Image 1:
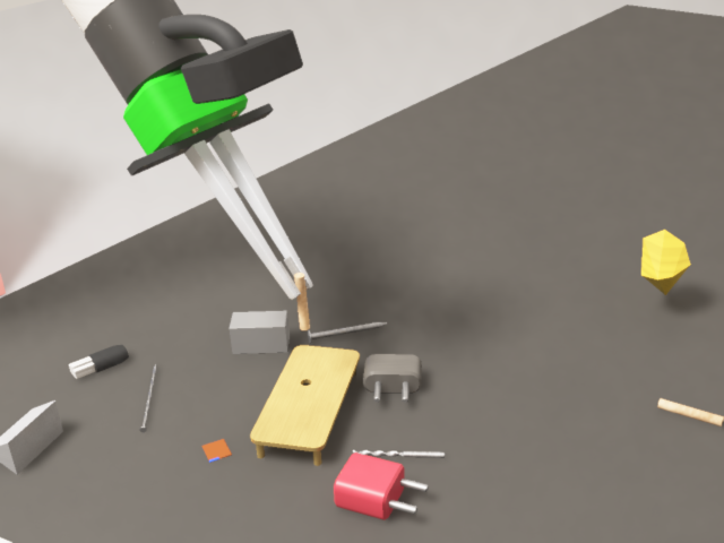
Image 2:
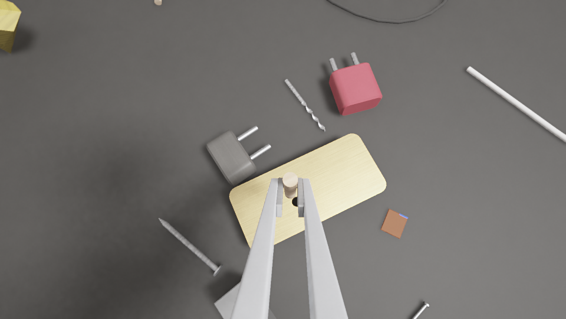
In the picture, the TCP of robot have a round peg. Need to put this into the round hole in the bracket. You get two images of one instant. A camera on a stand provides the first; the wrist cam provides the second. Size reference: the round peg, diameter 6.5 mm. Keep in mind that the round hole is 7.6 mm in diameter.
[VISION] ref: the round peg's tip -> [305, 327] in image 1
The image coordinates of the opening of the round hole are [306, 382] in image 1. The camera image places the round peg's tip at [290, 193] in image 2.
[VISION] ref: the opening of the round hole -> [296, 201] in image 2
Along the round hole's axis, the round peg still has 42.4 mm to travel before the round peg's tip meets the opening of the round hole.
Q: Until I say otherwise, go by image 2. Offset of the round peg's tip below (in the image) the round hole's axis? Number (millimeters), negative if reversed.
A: +0.5
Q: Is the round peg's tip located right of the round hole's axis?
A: No
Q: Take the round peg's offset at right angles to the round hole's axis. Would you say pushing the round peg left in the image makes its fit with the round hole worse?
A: Yes
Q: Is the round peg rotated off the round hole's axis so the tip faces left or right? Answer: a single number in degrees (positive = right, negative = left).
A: -1
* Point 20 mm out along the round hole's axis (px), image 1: [304, 358]
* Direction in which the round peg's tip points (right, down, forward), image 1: [0.06, 0.86, 0.50]
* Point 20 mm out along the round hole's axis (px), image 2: [296, 197]
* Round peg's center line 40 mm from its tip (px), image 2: [290, 179]
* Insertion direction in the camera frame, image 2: [0.05, 0.27, 0.96]
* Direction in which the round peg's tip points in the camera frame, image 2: [0.03, 0.26, 0.97]
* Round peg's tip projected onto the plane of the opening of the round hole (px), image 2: [291, 202]
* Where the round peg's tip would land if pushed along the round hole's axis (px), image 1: [309, 379]
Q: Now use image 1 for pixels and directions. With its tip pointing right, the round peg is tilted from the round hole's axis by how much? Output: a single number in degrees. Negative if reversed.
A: +1
